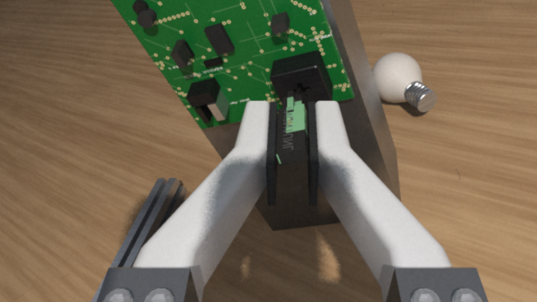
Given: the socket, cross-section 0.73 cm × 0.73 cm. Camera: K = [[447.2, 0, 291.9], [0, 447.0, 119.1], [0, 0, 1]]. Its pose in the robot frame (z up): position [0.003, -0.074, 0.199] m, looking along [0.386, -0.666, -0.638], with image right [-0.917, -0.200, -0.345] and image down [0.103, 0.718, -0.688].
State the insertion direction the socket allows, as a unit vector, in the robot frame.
[0.12, -0.99, 0.00]

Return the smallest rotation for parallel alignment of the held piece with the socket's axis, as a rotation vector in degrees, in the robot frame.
[-3, 0, -7]

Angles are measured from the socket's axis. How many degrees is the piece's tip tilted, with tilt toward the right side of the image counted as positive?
-5°

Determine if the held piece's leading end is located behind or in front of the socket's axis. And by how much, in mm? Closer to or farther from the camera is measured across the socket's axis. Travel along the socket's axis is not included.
behind, 2 mm

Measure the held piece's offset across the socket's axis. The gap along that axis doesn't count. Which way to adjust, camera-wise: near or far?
Near.

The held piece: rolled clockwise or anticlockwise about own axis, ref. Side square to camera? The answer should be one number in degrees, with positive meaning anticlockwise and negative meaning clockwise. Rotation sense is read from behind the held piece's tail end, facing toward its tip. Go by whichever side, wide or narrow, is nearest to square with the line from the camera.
15

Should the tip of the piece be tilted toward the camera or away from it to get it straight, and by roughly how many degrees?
Toward the camera, 6°

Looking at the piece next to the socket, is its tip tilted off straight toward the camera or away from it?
Its tip is tilted off away from the camera.

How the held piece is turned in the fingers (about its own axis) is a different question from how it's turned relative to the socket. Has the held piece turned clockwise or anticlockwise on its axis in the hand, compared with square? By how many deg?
anticlockwise, 15°
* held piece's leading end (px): [292, 97]
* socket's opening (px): [301, 91]
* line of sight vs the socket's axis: 41°
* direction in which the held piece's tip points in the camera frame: [0.00, -0.64, 0.77]
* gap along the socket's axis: 2 mm
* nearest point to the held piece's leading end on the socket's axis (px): [301, 94]
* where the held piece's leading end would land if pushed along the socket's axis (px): [293, 94]
